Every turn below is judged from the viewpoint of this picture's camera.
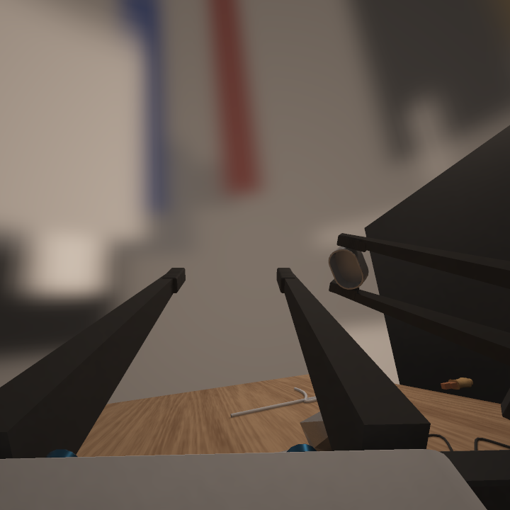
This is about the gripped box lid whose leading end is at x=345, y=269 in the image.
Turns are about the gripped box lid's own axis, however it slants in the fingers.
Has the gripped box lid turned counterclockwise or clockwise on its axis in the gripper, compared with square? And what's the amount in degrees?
32° counterclockwise
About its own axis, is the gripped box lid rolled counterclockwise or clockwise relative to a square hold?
Counterclockwise
